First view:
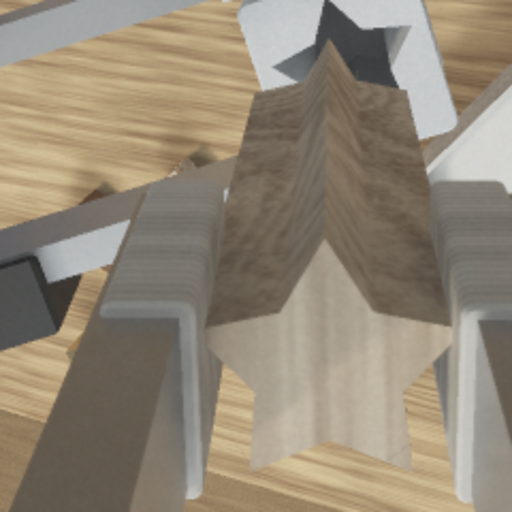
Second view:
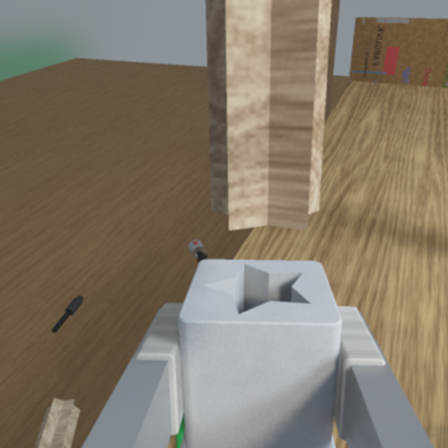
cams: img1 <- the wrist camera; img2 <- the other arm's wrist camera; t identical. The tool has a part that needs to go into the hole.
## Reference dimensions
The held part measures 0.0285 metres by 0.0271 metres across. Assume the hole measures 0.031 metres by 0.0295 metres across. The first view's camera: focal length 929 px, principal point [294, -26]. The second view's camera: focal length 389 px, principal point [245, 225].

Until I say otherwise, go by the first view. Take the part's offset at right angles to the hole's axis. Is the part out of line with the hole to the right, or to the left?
left
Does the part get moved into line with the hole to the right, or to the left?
right
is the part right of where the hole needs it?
no
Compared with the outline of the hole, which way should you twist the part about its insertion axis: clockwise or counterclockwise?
Twist it counterclockwise.
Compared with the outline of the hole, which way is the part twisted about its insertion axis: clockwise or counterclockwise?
It's twisted clockwise.
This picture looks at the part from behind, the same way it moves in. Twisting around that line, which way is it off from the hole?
Clockwise.
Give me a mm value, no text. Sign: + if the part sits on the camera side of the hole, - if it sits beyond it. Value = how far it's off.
-2.5
